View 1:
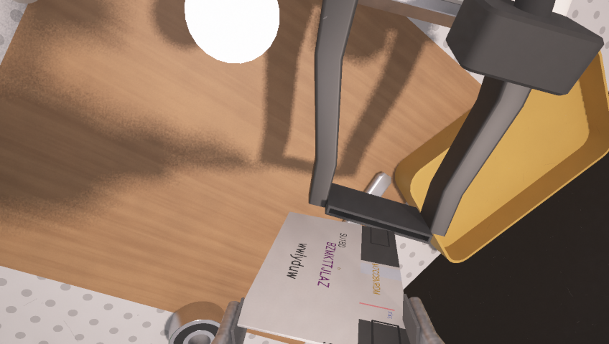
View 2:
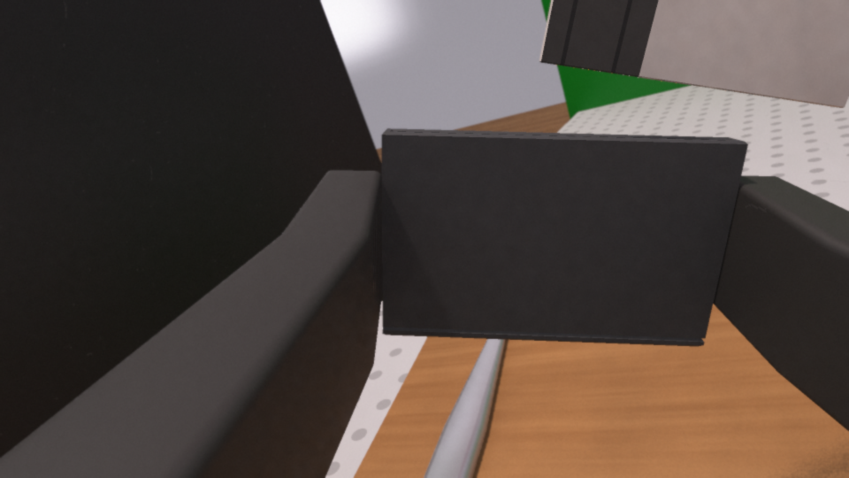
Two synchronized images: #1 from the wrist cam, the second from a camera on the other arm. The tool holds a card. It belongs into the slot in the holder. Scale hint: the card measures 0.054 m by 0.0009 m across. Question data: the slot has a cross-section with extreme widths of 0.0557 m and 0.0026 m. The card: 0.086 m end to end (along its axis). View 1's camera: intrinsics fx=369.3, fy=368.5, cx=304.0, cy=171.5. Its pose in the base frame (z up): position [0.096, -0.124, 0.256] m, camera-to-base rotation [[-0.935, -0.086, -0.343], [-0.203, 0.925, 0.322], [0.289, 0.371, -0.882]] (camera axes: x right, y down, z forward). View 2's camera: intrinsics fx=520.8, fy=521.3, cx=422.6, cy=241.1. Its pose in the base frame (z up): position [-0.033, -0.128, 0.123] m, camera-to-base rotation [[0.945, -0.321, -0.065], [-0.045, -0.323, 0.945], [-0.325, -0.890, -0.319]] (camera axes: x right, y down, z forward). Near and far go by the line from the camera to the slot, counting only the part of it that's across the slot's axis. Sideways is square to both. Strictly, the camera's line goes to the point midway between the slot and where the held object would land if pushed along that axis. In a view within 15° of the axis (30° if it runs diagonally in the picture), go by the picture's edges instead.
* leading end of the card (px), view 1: [340, 222]
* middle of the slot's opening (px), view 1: [379, 225]
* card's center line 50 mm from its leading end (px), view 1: [331, 276]
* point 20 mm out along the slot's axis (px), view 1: [385, 243]
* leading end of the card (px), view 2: [698, 86]
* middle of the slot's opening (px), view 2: [559, 134]
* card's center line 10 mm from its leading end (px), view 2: [718, 19]
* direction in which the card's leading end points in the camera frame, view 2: [-0.14, 0.94, 0.32]
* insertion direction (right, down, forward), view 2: [-0.02, 0.95, 0.32]
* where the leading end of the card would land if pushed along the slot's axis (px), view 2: [689, 137]
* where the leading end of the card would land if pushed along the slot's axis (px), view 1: [340, 215]
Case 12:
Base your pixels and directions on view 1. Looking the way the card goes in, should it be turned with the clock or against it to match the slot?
With it
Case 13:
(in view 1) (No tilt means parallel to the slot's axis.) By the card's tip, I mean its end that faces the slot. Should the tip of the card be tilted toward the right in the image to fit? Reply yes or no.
no
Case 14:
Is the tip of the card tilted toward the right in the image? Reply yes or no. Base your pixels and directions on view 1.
yes
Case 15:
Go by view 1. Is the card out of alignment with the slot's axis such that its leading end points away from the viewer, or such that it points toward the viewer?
away
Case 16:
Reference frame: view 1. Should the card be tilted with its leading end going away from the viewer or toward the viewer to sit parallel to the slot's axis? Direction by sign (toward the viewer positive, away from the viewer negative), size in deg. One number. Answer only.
+3
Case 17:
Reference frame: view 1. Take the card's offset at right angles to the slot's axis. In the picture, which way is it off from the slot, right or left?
left
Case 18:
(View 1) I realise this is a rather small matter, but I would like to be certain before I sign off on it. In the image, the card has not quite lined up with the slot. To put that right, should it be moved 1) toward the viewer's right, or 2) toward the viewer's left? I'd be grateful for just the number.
1
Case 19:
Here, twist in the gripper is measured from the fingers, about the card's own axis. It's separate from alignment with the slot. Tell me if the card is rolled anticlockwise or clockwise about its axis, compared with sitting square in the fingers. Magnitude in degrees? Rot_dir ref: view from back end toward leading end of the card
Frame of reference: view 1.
clockwise, 10°
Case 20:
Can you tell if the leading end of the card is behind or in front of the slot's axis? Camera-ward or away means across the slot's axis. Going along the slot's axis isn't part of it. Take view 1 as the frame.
in front
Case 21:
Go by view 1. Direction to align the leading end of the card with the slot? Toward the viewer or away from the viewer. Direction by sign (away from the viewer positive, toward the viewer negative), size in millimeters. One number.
+9.9
